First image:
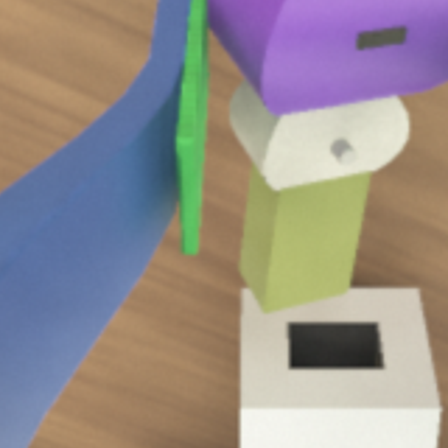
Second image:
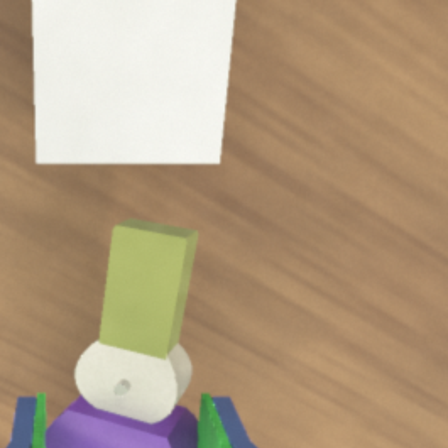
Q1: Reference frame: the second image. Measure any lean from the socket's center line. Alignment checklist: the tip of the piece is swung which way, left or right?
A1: right
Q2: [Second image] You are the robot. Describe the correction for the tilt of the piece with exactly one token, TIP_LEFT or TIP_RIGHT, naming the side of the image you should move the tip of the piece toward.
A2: TIP_LEFT
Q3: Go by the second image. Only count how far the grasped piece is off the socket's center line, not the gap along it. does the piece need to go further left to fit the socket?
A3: yes
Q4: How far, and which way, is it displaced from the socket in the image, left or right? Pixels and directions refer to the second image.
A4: 6 mm right
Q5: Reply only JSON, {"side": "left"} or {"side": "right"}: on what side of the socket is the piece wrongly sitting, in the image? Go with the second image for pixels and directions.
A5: {"side": "right"}
